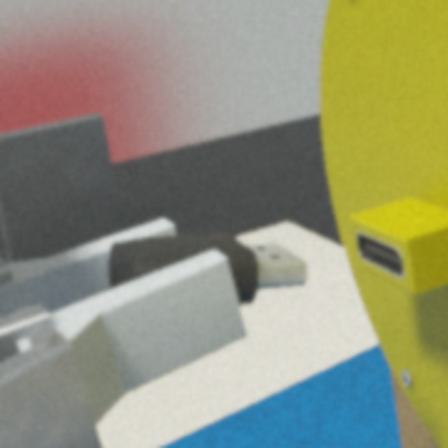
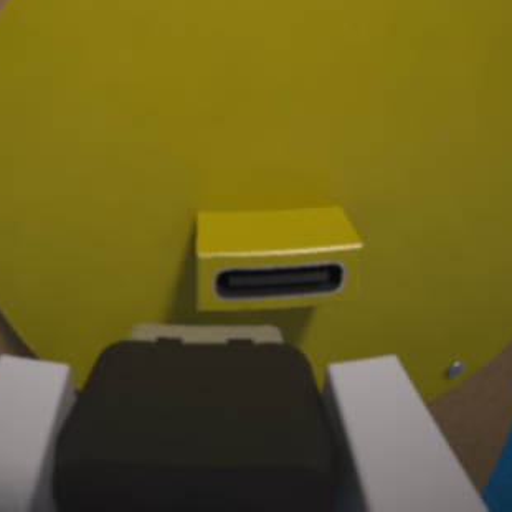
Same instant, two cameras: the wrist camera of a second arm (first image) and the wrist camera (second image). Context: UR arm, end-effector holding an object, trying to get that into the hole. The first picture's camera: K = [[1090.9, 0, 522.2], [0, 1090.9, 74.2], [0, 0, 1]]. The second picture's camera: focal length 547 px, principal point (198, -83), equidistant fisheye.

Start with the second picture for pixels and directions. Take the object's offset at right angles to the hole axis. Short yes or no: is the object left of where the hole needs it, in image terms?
Yes

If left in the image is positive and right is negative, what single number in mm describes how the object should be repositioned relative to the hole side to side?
-12.2 mm

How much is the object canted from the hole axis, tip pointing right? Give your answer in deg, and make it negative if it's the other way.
+1

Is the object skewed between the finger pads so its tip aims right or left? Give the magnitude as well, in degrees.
2 degrees right

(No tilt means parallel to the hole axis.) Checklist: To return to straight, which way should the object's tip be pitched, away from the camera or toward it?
The tip should be pitched 13° toward the camera.

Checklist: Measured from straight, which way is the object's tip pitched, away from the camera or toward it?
The tip is pitched 13° away from the camera.

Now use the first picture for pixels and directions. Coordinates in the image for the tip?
(290, 263)

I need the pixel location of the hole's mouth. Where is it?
(379, 254)

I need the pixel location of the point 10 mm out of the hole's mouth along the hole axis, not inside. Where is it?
(337, 267)

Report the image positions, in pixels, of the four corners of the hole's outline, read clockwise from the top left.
(356, 231), (400, 251), (404, 278), (359, 256)

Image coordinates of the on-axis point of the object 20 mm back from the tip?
(198, 270)

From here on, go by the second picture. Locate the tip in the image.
(205, 342)

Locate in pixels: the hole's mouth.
(280, 282)

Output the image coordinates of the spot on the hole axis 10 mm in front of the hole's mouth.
(289, 315)

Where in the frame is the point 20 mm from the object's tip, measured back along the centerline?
(199, 417)

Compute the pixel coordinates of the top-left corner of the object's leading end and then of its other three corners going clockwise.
(130, 322), (281, 324), (279, 357), (131, 354)

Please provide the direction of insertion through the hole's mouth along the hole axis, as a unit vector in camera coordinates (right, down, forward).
[0.00, 0.09, 1.00]

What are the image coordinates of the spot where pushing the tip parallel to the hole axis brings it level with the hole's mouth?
(204, 285)

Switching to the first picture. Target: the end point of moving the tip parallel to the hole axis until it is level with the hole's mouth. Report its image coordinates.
(354, 243)

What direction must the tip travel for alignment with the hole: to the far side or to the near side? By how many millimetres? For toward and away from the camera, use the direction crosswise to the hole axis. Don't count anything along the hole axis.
11.7 mm to the near side
